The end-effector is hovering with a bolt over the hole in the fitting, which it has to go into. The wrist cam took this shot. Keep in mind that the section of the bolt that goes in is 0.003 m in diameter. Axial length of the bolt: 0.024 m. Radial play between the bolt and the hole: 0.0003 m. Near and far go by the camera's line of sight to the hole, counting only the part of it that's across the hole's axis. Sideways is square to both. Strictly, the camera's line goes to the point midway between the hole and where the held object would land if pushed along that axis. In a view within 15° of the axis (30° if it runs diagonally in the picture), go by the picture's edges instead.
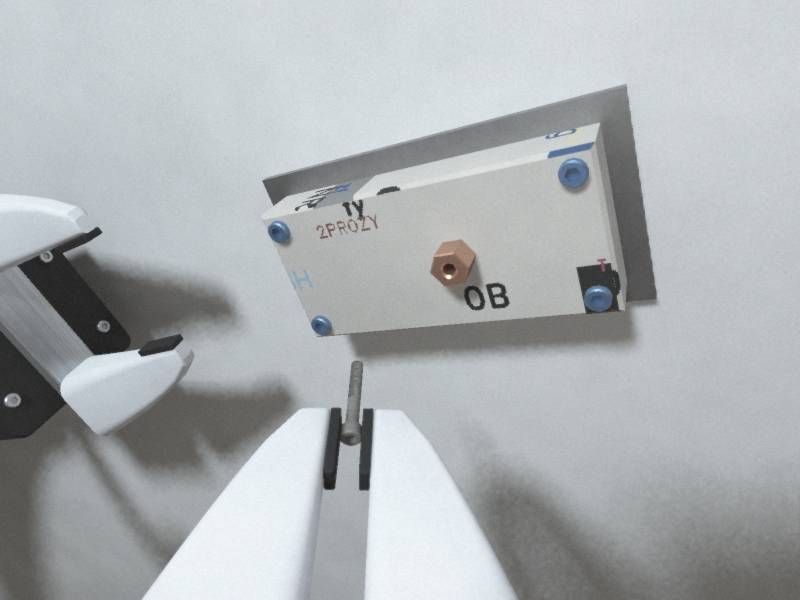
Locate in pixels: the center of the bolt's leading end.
[357, 364]
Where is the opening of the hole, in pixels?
[448, 270]
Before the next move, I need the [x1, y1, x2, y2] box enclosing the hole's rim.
[442, 264, 455, 276]
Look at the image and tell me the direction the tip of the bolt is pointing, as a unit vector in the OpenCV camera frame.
[0.00, -0.55, 0.83]
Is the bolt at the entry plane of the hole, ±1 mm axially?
no
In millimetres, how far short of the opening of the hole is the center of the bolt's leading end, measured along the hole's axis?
26.8 mm
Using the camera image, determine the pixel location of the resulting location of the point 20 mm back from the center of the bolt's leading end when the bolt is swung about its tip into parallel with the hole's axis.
[319, 421]
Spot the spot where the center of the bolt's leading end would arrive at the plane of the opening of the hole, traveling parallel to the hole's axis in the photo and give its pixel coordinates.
[396, 306]
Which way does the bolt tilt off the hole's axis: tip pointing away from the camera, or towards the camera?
away
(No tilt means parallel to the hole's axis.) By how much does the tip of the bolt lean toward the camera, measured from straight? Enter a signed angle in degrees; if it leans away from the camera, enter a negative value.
-9.4°
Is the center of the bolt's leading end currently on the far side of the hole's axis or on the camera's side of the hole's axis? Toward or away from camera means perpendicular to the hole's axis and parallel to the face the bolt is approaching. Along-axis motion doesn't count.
far side
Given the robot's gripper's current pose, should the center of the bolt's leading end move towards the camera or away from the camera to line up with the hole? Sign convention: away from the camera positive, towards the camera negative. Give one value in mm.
-19.4
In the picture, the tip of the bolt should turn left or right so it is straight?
right
